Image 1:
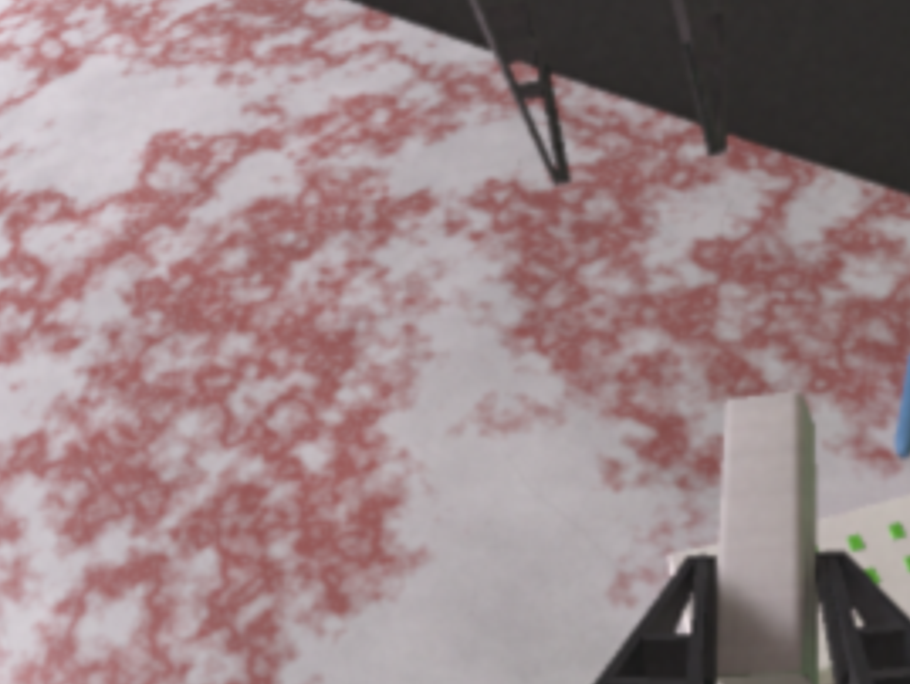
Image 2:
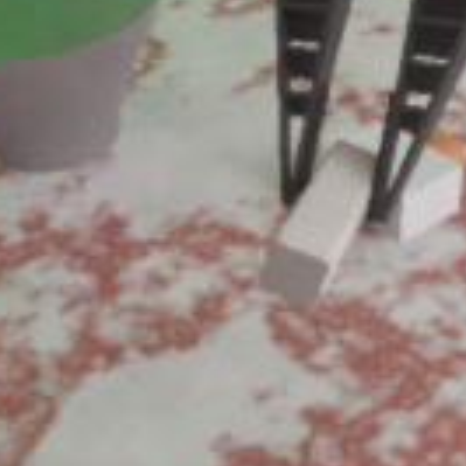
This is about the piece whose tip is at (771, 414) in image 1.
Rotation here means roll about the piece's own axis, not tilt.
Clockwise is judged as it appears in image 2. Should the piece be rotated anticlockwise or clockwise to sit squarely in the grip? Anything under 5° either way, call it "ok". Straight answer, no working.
anticlockwise
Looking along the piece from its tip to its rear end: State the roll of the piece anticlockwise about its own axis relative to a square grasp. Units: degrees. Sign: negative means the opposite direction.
-14
